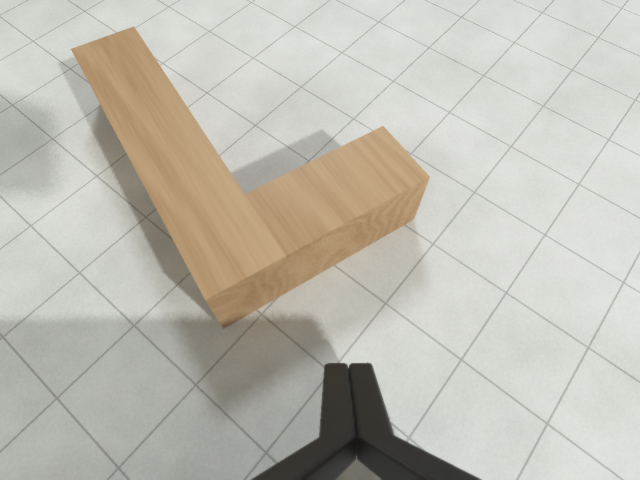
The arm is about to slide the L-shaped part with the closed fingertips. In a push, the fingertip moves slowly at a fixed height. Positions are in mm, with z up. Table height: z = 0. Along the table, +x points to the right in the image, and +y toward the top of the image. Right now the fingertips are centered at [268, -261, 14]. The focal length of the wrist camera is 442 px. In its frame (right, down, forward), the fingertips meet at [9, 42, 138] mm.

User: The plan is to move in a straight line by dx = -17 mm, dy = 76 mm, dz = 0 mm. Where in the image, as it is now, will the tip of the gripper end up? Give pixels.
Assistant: [299, 176]

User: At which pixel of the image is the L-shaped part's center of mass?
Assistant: [222, 176]

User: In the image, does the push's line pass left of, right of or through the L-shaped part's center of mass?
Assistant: Right of it

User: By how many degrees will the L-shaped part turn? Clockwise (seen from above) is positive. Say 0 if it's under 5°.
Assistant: -17

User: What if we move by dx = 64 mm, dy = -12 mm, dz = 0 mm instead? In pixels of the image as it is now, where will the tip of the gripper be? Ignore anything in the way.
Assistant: [561, 415]
